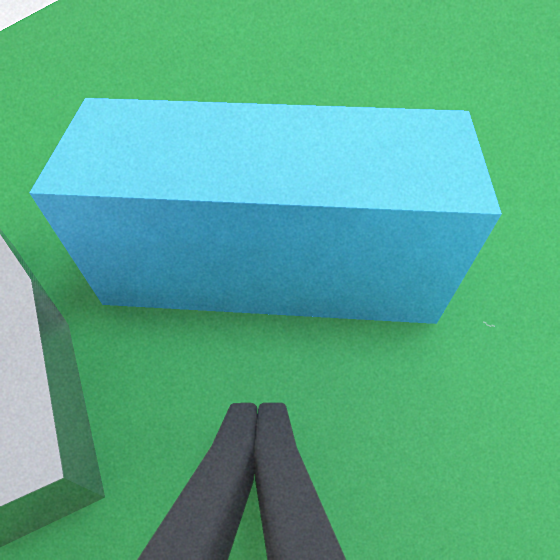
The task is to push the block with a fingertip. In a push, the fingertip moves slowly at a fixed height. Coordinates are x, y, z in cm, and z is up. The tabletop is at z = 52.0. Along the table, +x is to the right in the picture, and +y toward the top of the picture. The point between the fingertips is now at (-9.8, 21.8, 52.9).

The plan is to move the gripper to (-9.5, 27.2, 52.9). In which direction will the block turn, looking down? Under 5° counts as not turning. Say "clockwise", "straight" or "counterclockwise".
straight
